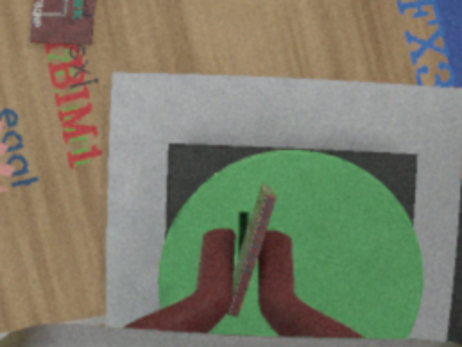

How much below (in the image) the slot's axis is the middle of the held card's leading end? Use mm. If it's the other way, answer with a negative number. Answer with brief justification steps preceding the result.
Leading end at (250, 232), slot at (242, 255)
Gap along the axis ≈ 25.9 mm
Pushed straight in, it lands at (250, 219)
Its miss has a component of 36.1 px toward the top of the picture
Scale that way ≈ 3.5 px/mm
Offset = 36.1 / 3.5 = 10.3 mm
Answer: -10.3
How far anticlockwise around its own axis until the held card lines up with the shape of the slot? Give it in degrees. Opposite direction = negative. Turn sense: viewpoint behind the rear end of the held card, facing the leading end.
15
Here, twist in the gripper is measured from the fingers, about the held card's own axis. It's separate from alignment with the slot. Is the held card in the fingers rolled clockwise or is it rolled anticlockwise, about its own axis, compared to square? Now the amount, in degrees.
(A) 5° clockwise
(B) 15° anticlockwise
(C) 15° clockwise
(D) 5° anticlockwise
C
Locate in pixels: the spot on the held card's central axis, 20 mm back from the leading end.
(251, 246)
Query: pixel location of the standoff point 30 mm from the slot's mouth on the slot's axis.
(241, 278)
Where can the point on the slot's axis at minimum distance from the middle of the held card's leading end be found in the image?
(241, 274)
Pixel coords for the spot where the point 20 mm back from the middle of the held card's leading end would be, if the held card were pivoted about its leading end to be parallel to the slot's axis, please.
(251, 246)
